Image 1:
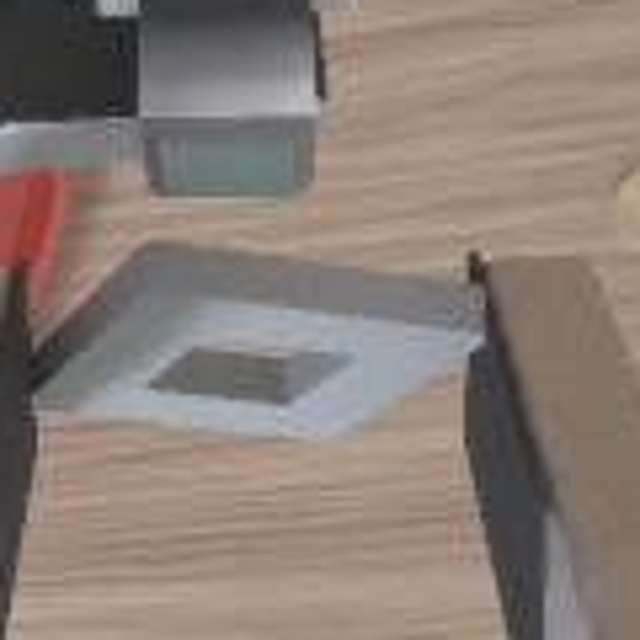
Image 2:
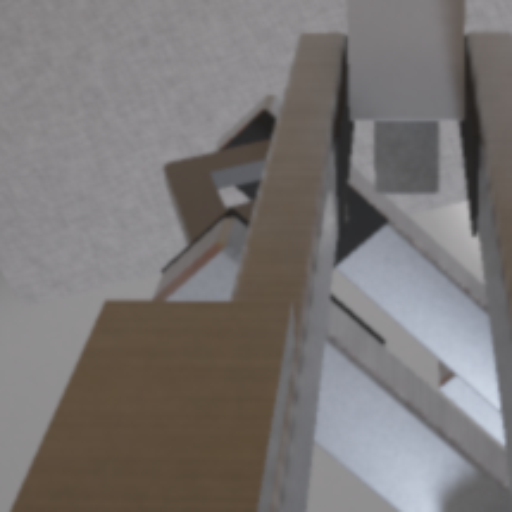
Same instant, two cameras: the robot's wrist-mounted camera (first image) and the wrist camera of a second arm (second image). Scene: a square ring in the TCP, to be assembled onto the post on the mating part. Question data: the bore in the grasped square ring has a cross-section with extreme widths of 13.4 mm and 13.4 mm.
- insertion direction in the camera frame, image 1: [0.01, -0.89, 0.46]
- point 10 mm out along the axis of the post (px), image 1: x=231, y=307
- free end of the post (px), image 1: x=229, y=170
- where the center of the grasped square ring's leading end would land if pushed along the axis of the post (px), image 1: x=245, y=318
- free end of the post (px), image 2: x=407, y=181
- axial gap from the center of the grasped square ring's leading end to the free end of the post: 0.5 mm
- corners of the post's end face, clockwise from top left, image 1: x=159, y=144, x=297, y=141, x=295, y=196, x=165, y=198
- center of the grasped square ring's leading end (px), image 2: x=251, y=181
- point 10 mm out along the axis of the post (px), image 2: x=407, y=227
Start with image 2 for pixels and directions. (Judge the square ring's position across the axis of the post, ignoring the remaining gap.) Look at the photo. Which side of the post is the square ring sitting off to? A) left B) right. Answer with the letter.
A
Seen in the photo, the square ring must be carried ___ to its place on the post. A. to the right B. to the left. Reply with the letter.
A
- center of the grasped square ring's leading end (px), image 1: x=245, y=324
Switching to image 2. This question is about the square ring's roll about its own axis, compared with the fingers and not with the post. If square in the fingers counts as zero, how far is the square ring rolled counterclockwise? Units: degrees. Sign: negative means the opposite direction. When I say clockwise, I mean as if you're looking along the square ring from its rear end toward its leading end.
-25
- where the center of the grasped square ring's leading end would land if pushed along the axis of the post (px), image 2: x=251, y=178
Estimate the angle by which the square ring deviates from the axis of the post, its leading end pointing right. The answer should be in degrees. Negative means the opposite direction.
-1
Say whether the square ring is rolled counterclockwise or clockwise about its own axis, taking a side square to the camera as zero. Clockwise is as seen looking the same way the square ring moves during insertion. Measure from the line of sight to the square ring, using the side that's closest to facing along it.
clockwise
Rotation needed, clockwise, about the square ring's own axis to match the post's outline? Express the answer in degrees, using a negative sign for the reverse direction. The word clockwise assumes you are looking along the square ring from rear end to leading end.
-25
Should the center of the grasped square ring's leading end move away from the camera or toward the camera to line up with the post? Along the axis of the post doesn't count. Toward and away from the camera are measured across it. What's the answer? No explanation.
toward
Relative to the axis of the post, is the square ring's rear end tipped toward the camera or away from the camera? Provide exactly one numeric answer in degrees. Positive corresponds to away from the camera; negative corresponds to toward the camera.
1
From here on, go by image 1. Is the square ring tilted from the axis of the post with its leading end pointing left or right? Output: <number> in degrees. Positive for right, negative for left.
-1
